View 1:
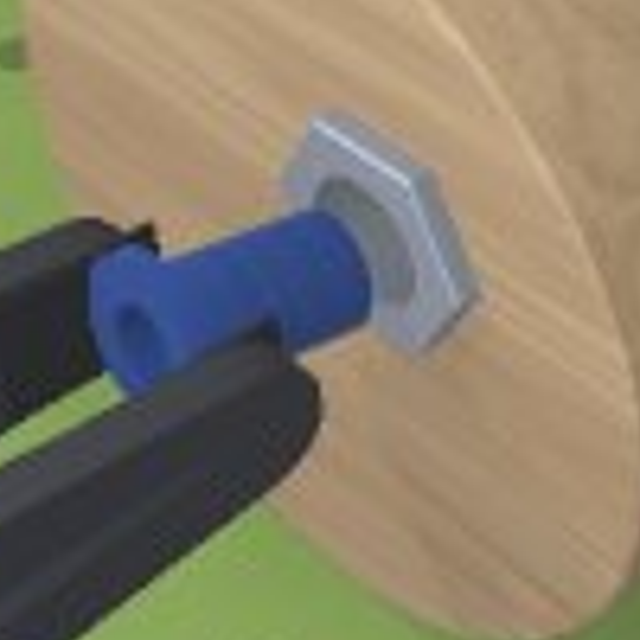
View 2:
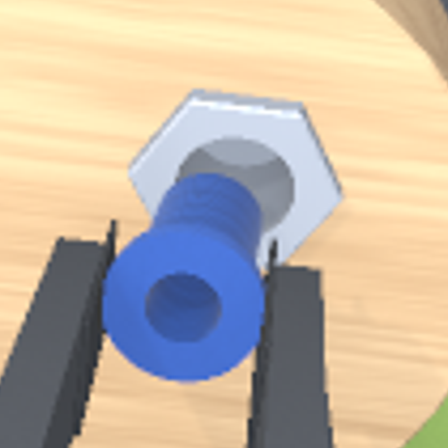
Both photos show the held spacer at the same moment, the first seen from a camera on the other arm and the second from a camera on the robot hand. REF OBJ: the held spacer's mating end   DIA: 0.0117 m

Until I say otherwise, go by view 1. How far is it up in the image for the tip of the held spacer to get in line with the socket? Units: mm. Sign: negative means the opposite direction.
0.5

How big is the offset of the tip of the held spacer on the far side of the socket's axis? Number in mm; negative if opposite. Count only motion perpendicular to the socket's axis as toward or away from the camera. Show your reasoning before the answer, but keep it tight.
View 1: tip at (331, 270), socket at (363, 243)
View 2: tip at (209, 222), socket at (234, 189)
Let g be the gap along the axis, d the offset away from view 1's camera, and s the offset downward in view 1
s ≈ 0.5 mm
In view 1 it looks 3.7 mm out along the axis: 0.88 g + 0.48 d = 3.7
In view 2 it looks -2.2 mm across the axis (right is positive): -0.67 d + 0.75 s = -2.2
Solving: g = 2.1 mm, d = 3.8 mm
=> 3.8

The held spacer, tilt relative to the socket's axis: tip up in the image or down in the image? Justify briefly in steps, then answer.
Tip at (331, 270)
10 mm back along its center line: (235, 308)
If it were straight, that would be at (240, 324)
The difference has a component of 16.5 px up in the image
At about 11.87 px/mm, that's 16.5 / 11.87 = 1.4 mm
Its tail end leans asin(1.4 / 10) = 8° that way, so its tip points down in the image
=> Down
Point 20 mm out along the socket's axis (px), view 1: (175, 355)
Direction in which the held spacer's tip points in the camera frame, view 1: [0.66, -0.34, 0.67]
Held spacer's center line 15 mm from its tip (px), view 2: (189, 288)
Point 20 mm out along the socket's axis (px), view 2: (219, 302)
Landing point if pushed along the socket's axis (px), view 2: (211, 212)
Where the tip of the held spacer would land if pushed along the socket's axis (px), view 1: (348, 259)
